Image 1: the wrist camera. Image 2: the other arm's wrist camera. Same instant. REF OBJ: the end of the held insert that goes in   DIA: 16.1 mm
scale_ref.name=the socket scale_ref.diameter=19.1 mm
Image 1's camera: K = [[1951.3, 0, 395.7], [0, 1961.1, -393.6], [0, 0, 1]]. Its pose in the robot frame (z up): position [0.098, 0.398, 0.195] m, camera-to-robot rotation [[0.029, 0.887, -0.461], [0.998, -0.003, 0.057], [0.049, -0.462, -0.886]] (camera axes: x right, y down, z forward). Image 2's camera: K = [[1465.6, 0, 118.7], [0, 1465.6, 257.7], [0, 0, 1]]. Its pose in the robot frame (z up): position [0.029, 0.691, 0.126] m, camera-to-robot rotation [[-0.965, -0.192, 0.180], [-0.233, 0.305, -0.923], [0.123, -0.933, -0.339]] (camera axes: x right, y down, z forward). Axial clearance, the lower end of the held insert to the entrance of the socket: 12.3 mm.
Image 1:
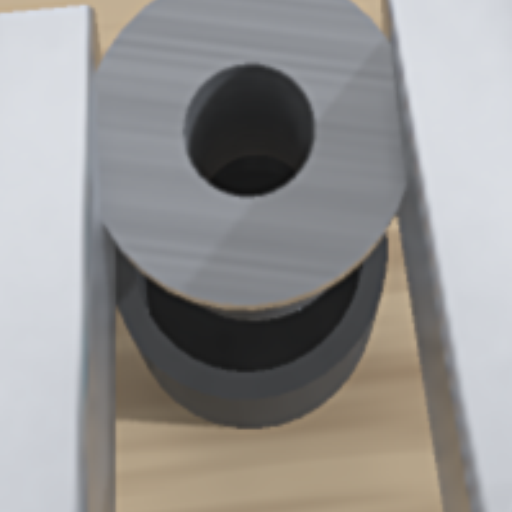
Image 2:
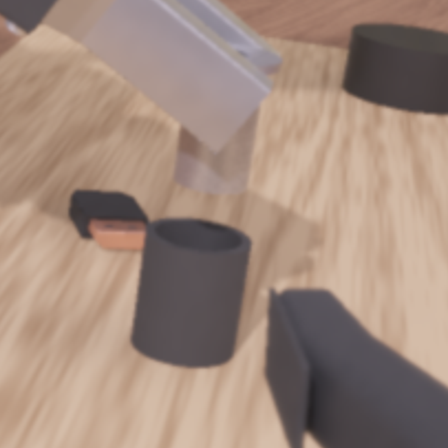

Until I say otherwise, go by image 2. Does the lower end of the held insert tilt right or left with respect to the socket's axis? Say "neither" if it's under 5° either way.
neither

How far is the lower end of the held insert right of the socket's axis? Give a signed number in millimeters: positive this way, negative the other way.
0.7

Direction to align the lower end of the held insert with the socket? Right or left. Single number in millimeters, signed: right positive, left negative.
-0.7

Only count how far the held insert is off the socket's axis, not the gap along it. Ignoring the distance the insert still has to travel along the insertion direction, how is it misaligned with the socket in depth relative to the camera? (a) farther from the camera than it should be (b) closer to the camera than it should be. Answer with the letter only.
b

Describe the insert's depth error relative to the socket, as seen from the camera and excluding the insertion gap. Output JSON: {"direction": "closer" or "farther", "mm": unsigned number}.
{"direction": "closer", "mm": 0.8}

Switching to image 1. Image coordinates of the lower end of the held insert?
(255, 211)

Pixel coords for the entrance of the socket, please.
(249, 249)

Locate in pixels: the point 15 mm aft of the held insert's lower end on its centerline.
(252, 170)

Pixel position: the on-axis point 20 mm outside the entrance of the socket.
(244, 203)

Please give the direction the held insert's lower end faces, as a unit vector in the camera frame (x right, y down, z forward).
[-0.05, 0.46, 0.89]

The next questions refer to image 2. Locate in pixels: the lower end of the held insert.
(210, 182)

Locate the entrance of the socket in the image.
(198, 235)

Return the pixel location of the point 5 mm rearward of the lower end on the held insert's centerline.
(213, 159)

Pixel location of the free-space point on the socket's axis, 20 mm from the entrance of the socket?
(212, 146)

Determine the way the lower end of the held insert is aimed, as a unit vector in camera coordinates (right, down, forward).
[-0.12, 0.93, 0.34]

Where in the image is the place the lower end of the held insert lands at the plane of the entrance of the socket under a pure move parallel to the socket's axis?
(201, 237)

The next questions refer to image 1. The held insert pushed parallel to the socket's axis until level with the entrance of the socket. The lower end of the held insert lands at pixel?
(257, 239)
